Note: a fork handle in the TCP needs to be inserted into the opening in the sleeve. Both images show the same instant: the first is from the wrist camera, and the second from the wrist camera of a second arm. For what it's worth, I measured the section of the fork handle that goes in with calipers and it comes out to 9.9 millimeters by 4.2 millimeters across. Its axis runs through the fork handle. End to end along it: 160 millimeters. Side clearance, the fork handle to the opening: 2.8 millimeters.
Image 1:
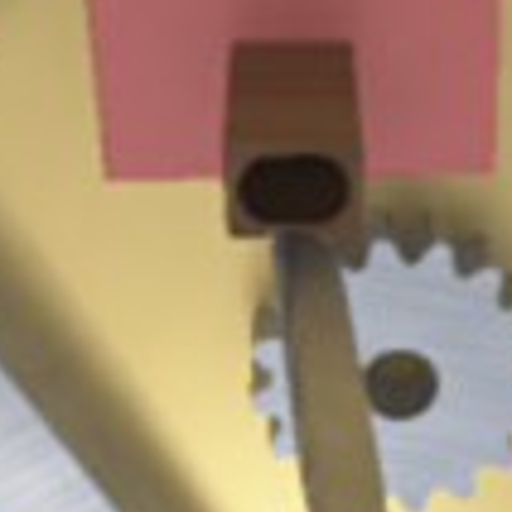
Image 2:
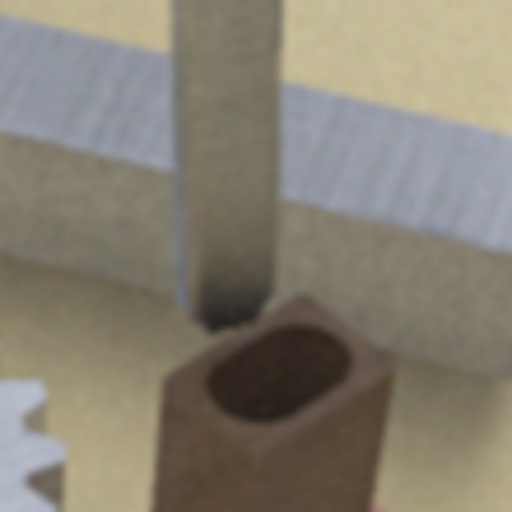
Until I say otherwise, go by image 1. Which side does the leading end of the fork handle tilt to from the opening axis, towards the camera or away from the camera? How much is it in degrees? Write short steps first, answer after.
Leading end at (302, 241)
50 mm back along its center line: (333, 429)
If it were straight, that would be at (306, 408)
The difference has a component of 21.9 px away from the camera
At about 7.86 px/mm, that's 21.9 / 7.86 = 2.8 mm
Its tail end leans asin(2.8 / 50) = 3° that way, so its leading end points towards the camera
So: 3 deg towards

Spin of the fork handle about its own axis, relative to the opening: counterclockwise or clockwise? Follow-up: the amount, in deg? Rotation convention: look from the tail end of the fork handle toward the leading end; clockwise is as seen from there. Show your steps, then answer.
Across its leading end, its midline runs from (282, 235) to (323, 248)
Matched to the opening, that would run from (281, 242) to (324, 240)
So it's rolled about 21° clockwise
So: 21 deg clockwise

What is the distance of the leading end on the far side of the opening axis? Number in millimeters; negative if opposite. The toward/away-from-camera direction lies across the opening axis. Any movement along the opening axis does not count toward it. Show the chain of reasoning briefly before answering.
Image 1: leading end at (302, 241), opening at (294, 190)
Image 2: leading end at (228, 320), opening at (279, 372)
Let g be the gap along the axis, d the offset away from image 1's camera, and s the offset to the right in image 1
s ≈ 1.1 mm
In image 1 it looks 6.7 mm out along the axis: 0.34 g + 0.94 d - 0.01 s = 6.7
In image 2 it looks 4.2 mm out along the axis: 0.72 g + 0.46 d - 0.52 s = 4.2
Solving: g = 2.7 mm, d = 6.2 mm
So: 6.2

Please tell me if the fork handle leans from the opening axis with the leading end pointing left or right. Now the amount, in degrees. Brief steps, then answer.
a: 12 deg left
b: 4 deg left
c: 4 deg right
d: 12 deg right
Leading end at (302, 241)
50 mm back along its center line: (333, 429)
If it were straight, that would be at (306, 408)
The difference has a component of 27.2 px right
At about 8.72 px/mm, that's 27.2 / 8.72 = 3.1 mm
Its tail end leans asin(3.1 / 50) = 4° that way, so its leading end points left
So: b

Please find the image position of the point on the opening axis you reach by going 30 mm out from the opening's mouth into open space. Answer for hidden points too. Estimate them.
(295, 278)

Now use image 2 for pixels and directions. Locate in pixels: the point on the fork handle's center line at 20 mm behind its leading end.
(227, 154)

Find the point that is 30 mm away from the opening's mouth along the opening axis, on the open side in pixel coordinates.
(312, 119)

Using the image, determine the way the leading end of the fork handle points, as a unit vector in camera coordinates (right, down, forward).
[0.05, 0.64, 0.77]

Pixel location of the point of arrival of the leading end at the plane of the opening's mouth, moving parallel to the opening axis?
(226, 341)

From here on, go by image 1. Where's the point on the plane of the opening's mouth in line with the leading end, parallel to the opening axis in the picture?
(302, 234)

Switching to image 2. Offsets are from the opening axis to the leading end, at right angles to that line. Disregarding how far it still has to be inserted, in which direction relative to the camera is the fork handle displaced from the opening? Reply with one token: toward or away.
away

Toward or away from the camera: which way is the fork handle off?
Away from the camera

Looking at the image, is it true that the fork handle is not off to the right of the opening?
Yes

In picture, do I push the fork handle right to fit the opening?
Yes
